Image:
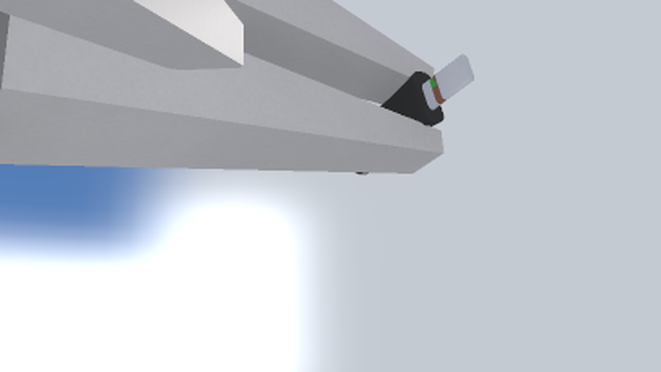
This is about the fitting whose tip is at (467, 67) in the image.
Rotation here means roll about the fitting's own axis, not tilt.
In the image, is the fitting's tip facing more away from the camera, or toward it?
toward
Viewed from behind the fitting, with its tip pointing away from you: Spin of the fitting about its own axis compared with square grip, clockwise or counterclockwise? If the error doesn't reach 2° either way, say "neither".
clockwise
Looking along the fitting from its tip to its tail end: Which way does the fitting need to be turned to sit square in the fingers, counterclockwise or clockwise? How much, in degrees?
clockwise, 16°
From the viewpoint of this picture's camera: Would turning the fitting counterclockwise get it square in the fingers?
no
